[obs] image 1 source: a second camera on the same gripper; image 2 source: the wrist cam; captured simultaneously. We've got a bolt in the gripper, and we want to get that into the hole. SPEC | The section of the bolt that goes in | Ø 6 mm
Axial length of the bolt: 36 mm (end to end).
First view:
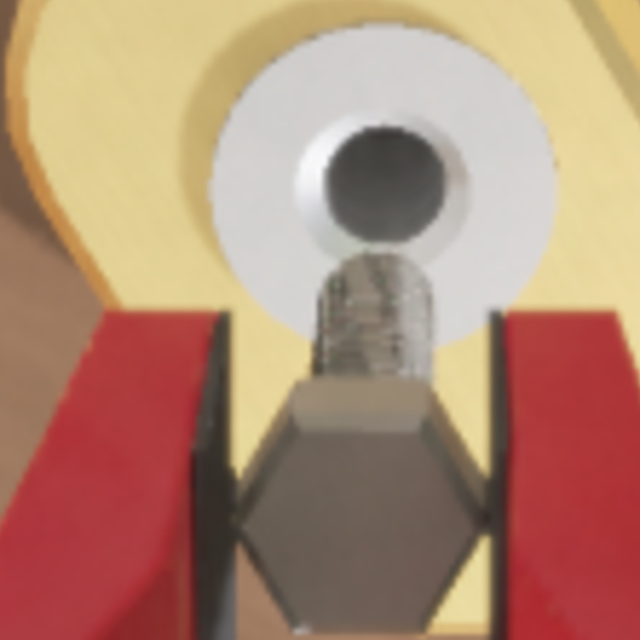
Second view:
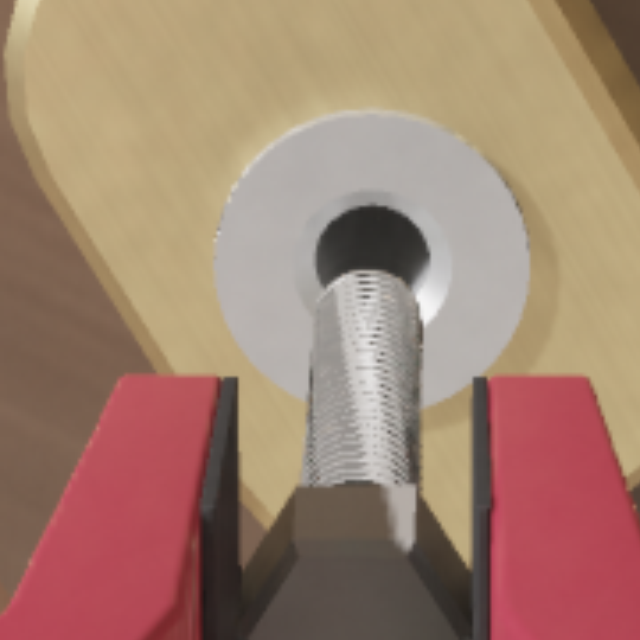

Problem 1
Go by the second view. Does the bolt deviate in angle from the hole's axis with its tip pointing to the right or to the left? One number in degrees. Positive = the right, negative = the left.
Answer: 0
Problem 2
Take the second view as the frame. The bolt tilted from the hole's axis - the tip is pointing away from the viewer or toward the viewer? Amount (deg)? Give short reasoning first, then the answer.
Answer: If it were straight, the bolt would be seen about 18° from end-on
It's seen about 23° from end-on
Its back end leans 23 - 18 = 5° away from the viewer, so its tip points toward the viewer
=> 5 degrees toward
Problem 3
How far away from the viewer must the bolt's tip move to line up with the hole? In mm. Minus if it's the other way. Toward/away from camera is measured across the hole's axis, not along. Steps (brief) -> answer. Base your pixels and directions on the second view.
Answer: The second view: tip at (368, 317), hole at (372, 266)
The first view: tip at (377, 306), hole at (383, 192)
Let g be the gap along the axis, d the offset away from the second view's camera, and s the offset to the right in the second view
s ≈ 0.0 mm
In the second view it looks 2.8 mm out along the axis: 0.3 g + 0.95 d = 2.8
In the first view it looks 5.7 mm out along the axis: 0.3 g - 0.95 d = 5.7
Solving: g = 14.2 mm, d = -1.5 mm
=> +1.5
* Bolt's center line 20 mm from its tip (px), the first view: (368, 418)
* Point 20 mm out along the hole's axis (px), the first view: (376, 319)
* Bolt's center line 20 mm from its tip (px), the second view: (361, 481)
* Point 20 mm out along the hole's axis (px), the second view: (364, 382)
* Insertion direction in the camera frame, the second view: [0.00, -0.26, 0.97]
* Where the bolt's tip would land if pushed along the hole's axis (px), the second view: (373, 242)
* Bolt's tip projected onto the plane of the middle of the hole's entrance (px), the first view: (382, 219)
